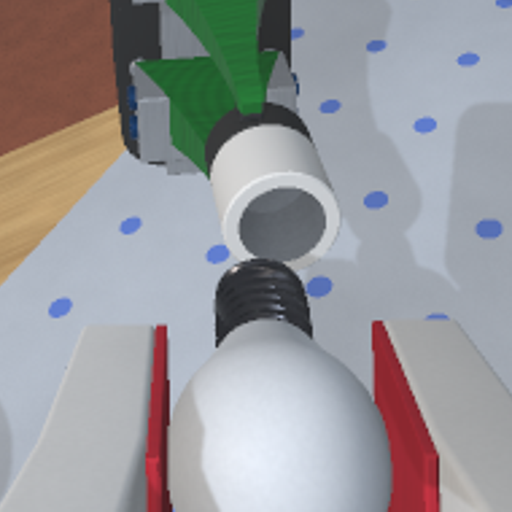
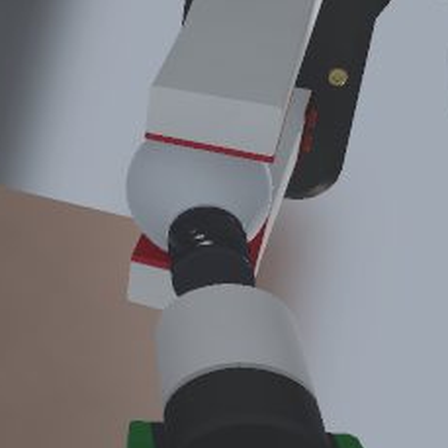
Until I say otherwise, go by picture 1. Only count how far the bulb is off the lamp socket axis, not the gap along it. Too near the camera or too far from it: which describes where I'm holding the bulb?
Too near the camera.
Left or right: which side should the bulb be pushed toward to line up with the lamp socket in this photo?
right
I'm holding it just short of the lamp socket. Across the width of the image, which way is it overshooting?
To the left.
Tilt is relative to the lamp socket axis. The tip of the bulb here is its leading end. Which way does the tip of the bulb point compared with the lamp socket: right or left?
Right
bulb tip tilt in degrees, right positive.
6
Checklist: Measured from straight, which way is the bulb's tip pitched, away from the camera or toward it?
The tip is pitched 3° away from the camera.
